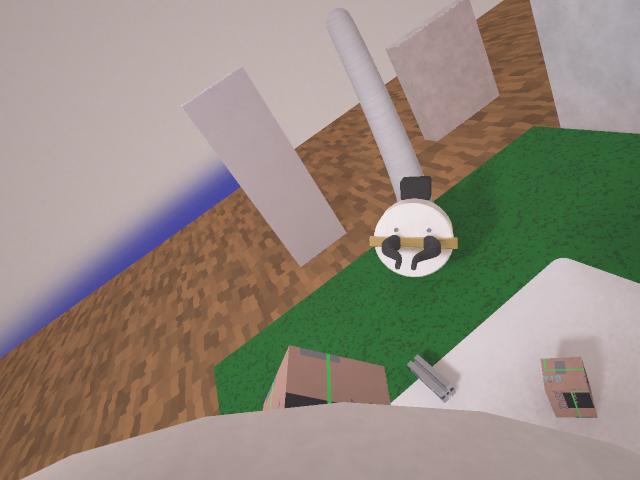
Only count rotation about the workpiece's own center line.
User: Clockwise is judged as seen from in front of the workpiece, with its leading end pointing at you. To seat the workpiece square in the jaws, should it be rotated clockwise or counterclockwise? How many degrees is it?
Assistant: Clockwise, 19°
